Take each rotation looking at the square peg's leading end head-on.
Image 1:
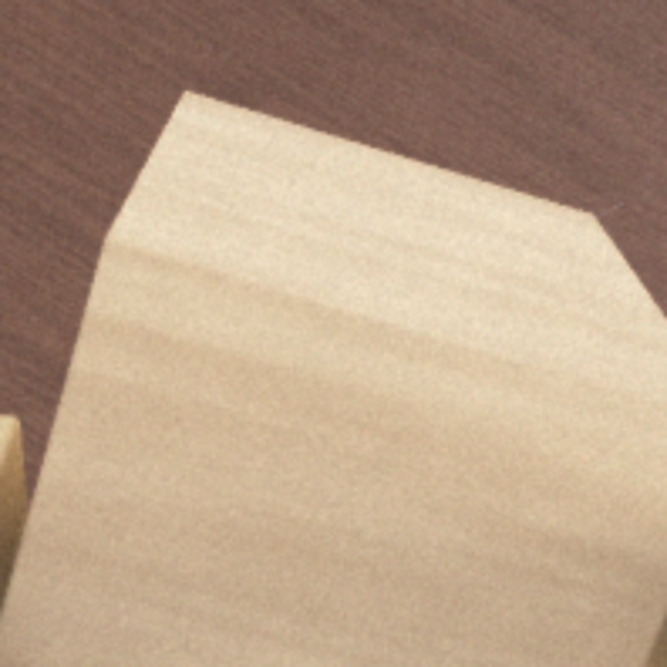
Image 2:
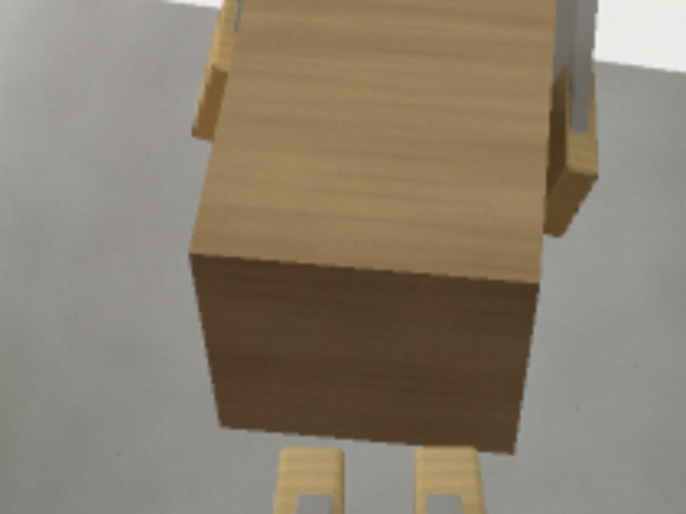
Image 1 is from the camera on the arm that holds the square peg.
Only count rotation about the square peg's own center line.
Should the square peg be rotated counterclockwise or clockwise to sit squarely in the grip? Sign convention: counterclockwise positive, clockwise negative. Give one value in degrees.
-17
